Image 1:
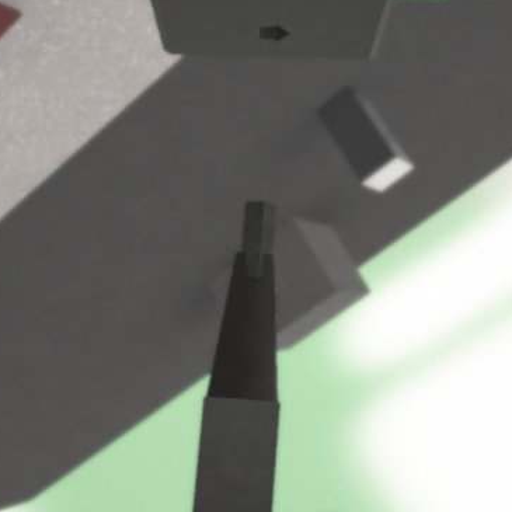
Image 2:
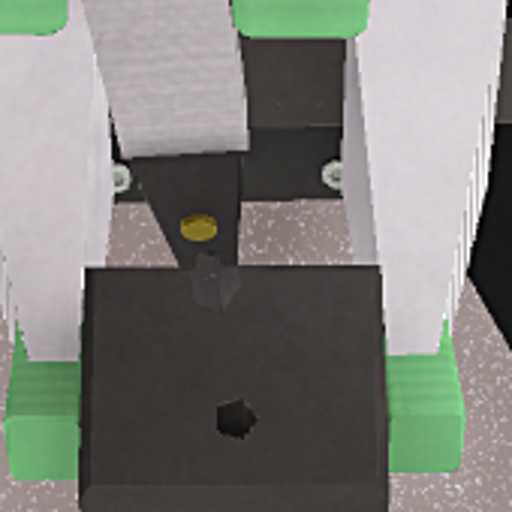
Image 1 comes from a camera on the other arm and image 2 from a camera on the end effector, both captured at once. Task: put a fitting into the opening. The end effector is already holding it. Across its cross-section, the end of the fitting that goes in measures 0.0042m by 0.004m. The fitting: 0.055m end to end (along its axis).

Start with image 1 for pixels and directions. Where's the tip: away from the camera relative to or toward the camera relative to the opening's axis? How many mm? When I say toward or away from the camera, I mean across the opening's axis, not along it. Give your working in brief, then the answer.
Image 1: tip at (259, 204), opening at (272, 33)
Image 2: tip at (215, 290), opening at (234, 418)
Let g be the gap along the axis, d the offset away from image 1's camera, and s the offset to the right in image 1
s ≈ -1.4 mm
In image 1 it looks 21.5 mm out along the axis: 0.88 g + 0.47 d = 21.5
In image 2 it looks 11.3 mm out along the axis: 0.41 g - 0.91 d - 0.01 s = 11.3
Solving: g = 25.0 mm, d = -1.1 mm
=> 1.1 mm toward

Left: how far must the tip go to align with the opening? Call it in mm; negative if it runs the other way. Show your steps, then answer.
Tip at (259, 204), opening at (272, 33)
Gap along the axis ≈ 24.9 mm
Pushed straight in, it lands at (261, 29)
Its miss has a component of 10.3 px left
Scale that way ≈ 7.26 px/mm
Offset = 10.3 / 7.26 = 1.4 mm
=> -1.4

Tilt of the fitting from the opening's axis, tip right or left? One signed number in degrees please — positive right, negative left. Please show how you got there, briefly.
Tip at (259, 204)
30 mm back along its center line: (238, 443)
If it were straight, that would be at (256, 444)
The difference has a component of 17.4 px left
At about 8.3 px/mm, that's 17.4 / 8.3 = 2.1 mm
Its tail end leans asin(2.1 / 30) = 4° that way, so its tip points right
=> 4
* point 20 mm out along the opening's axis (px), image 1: (270, 171)
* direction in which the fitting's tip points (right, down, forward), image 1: [0.07, -0.97, 0.22]
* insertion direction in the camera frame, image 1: [0.00, -0.97, 0.23]
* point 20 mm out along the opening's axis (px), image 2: (232, 328)
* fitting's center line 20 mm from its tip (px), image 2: (191, 166)
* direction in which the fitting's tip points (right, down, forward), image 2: [0.07, 0.31, 0.95]
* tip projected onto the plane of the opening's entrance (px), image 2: (220, 408)
